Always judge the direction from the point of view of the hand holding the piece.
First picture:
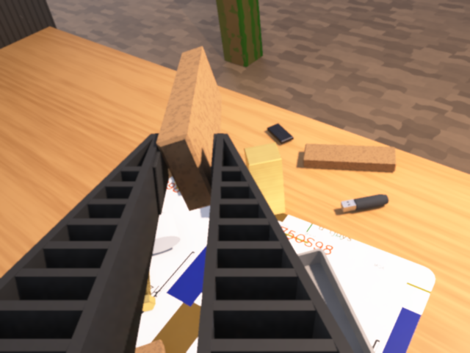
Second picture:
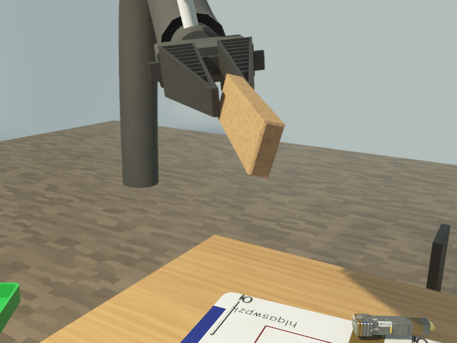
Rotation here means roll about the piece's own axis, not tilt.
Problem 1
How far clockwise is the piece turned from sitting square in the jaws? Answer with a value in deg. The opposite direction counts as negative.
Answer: -18.5
